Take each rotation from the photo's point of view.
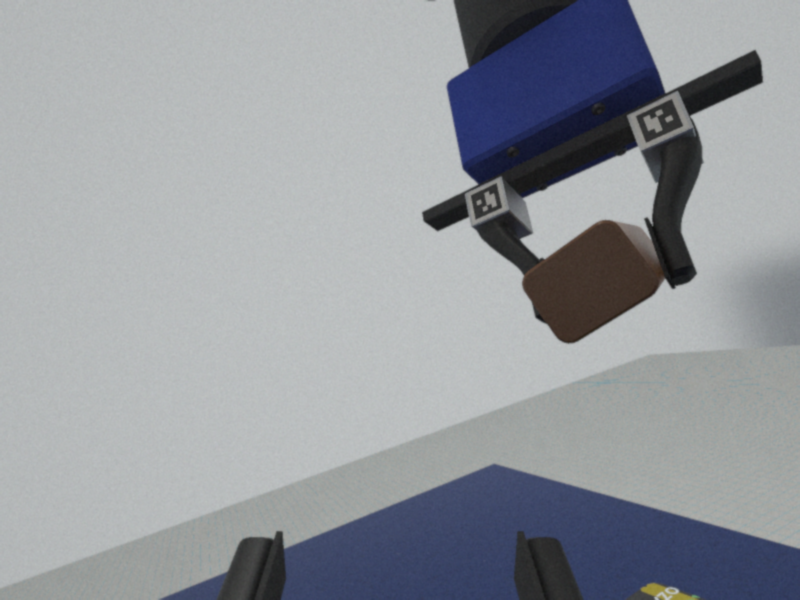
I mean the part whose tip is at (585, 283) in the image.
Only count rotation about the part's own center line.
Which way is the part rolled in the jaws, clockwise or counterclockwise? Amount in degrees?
counterclockwise, 15 degrees
